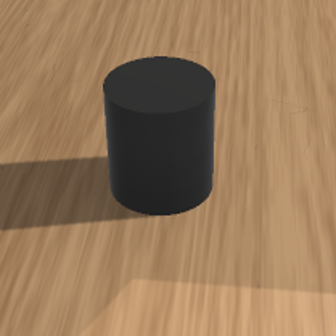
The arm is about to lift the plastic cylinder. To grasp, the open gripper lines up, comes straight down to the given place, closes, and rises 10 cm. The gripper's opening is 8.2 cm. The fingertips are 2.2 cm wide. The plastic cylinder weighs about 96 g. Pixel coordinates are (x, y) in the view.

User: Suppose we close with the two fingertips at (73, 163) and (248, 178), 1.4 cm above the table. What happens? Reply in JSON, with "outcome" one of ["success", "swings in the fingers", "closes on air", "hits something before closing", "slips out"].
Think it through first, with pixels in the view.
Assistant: Way in: clear.
The fingers overlap it by 4.2 cm from their tips.
Width at the pads: 4.9 cm
Once gripped, the pads press on it head-on.
Weight: about 96 g
Center of mass: (160, 135), 0.9 cm horizontally from the middle of where it's gripped
The pads can hold that.
Answer: {"outcome": "success"}
